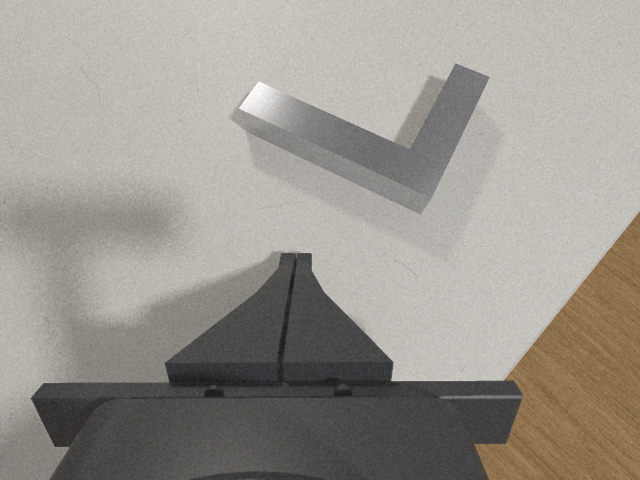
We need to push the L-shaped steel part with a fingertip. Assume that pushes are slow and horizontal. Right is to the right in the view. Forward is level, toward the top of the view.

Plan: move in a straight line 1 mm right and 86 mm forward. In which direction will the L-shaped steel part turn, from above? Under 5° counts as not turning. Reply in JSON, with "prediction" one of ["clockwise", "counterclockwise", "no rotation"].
{"prediction": "clockwise"}

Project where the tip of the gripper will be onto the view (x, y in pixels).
(302, 118)
